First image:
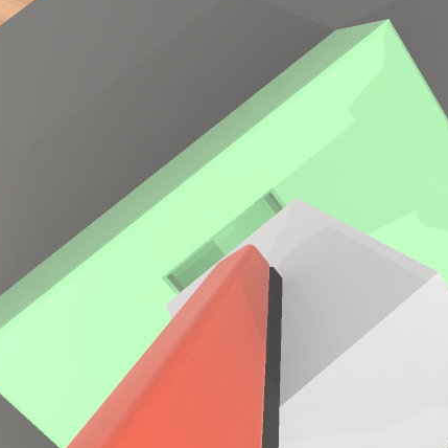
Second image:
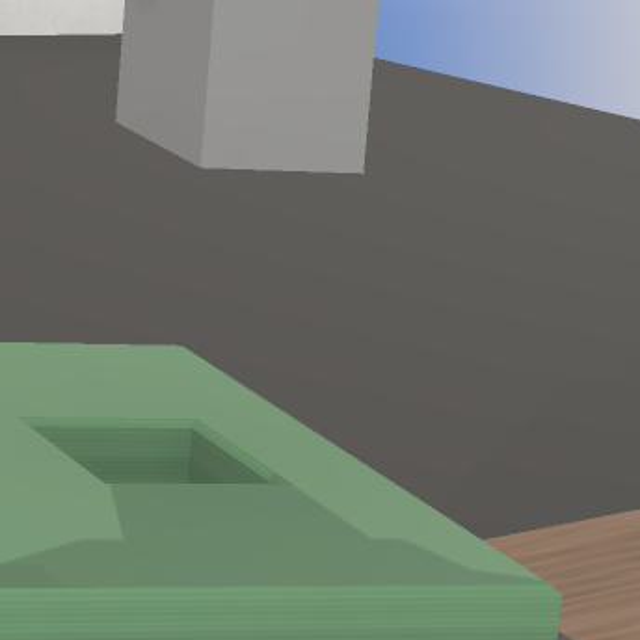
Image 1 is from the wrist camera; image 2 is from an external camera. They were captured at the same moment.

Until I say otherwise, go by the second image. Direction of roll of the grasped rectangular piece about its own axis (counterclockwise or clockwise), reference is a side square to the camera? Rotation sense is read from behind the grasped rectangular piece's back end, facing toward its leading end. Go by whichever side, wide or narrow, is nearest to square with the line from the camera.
Counterclockwise
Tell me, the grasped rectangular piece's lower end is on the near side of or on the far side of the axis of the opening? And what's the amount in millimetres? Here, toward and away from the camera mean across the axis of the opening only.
2.8 mm to the far side
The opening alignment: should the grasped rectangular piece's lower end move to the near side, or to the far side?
Near side
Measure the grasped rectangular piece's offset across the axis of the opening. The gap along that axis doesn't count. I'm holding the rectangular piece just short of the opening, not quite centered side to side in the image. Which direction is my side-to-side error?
Rightward.
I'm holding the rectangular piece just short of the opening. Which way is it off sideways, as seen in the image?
Right.
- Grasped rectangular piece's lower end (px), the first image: x=262, y=289
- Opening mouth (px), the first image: x=246, y=267
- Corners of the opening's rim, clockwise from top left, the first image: x=167, y=277, x=272, y=192, x=319, y=257, x=220, y=339
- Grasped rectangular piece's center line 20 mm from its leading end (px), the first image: x=305, y=336
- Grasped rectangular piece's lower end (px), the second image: x=237, y=147
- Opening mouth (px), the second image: x=152, y=450
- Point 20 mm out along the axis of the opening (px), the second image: x=170, y=239
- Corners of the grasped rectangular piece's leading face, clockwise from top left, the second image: x=115, y=121, x=272, y=128, x=363, y=173, x=200, y=167
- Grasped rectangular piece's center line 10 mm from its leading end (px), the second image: x=246, y=40
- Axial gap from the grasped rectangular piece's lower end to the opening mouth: 28.7 mm
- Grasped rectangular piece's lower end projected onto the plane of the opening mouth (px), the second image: x=211, y=448
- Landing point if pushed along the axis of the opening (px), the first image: x=223, y=246
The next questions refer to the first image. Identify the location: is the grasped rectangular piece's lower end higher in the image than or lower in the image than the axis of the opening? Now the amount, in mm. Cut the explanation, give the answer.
4.4 mm higher
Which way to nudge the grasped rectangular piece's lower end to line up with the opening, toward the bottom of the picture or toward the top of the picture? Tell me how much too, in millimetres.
4.4 mm down
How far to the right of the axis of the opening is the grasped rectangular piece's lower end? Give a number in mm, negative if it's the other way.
-4.3
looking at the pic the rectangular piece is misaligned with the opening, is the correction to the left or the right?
to the right
